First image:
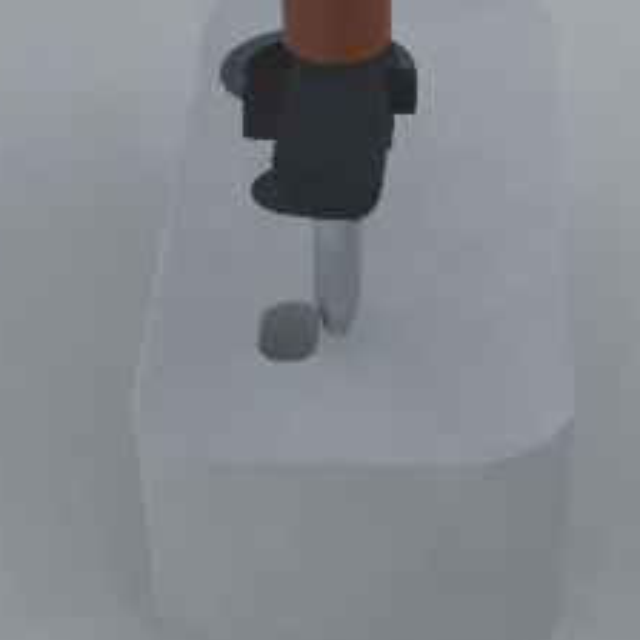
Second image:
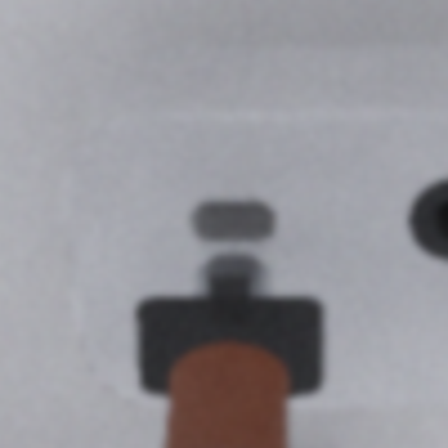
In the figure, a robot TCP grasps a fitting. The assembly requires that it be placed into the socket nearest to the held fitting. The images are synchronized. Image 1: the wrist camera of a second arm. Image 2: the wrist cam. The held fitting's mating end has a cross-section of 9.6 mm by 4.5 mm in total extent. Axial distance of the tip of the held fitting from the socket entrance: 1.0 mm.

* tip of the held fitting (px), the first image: (338, 321)
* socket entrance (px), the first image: (289, 330)
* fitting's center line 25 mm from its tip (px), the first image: (337, 77)
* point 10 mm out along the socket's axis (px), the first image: (284, 240)
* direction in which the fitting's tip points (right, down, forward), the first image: [-0.02, 0.74, 0.67]
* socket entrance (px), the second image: (233, 222)
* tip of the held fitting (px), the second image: (234, 261)
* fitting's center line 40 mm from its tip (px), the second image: (227, 435)
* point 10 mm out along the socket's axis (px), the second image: (227, 257)
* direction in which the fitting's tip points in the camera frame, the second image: [0.00, -0.47, 0.88]
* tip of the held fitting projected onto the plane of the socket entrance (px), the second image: (234, 257)
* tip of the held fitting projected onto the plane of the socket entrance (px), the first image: (339, 330)
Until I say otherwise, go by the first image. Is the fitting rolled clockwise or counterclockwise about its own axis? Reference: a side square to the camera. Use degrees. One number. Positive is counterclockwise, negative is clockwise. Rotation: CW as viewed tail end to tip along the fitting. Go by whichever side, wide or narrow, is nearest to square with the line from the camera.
-5
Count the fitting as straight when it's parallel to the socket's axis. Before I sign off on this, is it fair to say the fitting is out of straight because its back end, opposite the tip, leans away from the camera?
Yes
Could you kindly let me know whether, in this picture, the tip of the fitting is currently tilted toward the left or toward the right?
The tip is tilted toward the left.
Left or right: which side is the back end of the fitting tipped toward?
Right
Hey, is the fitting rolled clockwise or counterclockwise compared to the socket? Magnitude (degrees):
clockwise, 2 degrees
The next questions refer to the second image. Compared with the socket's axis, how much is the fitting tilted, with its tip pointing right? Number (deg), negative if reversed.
-3
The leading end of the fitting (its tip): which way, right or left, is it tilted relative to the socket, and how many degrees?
Left, 3°
